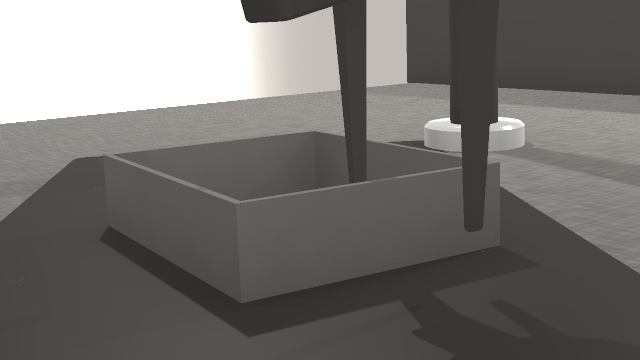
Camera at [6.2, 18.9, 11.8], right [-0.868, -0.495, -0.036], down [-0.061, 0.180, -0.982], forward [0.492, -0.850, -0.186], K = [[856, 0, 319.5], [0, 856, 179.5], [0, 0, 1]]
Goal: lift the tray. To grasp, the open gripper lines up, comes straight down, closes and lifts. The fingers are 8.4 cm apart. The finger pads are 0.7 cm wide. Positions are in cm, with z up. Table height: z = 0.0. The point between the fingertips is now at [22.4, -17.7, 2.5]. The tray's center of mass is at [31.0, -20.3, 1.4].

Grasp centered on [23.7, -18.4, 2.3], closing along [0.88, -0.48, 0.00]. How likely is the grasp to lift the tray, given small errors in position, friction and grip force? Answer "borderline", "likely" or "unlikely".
likely
